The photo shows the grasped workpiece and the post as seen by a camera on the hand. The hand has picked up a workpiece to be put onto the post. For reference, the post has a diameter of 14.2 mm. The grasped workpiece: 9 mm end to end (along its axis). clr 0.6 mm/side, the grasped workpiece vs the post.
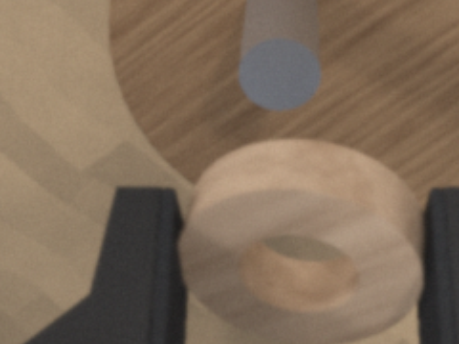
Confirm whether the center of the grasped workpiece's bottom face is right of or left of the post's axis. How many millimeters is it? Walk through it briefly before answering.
Leading end at [306, 224], post at [279, 75]
Gap along the axis ≈ 41.8 mm
Pushed straight on, it lands at [303, 72]
Its miss has a component of 24.2 px right
Scale that way ≈ 5.81 px/mm
Offset = 24.2 / 5.81 = 4.2 mm
=> 4.2 mm right
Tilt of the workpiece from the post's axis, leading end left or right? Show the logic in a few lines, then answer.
Leading end at [306, 224]
10 mm back along its center line: [297, 283]
If it were straight, that would be at [307, 274]
The difference has a component of 10.3 px left
At about 8.06 px/mm, that's 10.3 / 8.06 = 1.3 mm
Its rear end leans asin(1.3 / 10) = 7° that way, so its leading end points right
=> right
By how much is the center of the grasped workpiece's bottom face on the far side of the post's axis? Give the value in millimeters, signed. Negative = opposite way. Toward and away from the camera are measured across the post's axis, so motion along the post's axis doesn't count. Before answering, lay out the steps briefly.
Leading end at [306, 224], post at [279, 75]
Gap along the axis ≈ 41.8 mm
Pushed straight on, it lands at [303, 72]
Its miss has a component of 2.7 px towards the camera
Scale that way ≈ 5.09 px/mm
Offset = 2.7 / 5.09 = 0.5 mm
=> -0.5
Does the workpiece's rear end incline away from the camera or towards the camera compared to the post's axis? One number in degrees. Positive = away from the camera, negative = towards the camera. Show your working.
Leading end at [306, 224]
10 mm back along its center line: [297, 283]
If it were straight, that would be at [307, 274]
The difference has a component of 10.2 px away from the camera
At about 5.95 px/mm, that's 10.2 / 5.95 = 1.7 mm
Its rear end leans asin(1.7 / 10) = 10° that way, so its leading end points towards the camera
=> 10
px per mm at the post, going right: 5.8
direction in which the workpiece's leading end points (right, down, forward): [0.13, -0.66, 0.74]
